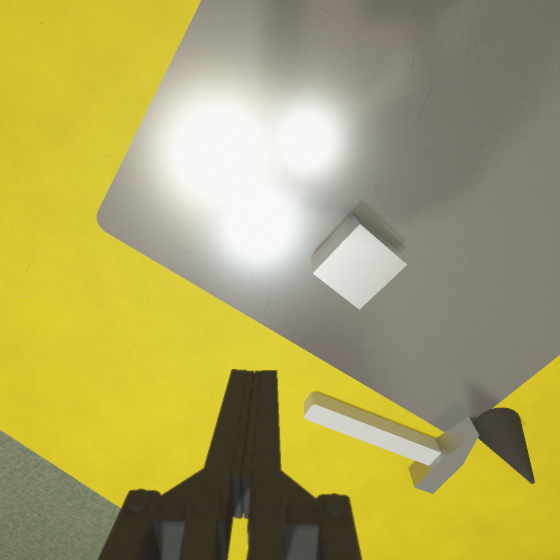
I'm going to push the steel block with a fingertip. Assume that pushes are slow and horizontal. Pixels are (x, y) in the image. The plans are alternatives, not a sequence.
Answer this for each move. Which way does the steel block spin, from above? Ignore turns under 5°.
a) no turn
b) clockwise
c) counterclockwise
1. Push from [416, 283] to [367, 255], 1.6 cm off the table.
c
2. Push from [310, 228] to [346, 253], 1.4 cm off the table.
a
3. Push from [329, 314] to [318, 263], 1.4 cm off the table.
b
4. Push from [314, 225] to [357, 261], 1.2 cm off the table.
a
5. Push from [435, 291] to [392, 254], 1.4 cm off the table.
c
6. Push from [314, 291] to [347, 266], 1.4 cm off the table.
a
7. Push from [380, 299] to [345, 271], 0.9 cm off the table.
b
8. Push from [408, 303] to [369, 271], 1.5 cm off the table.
a
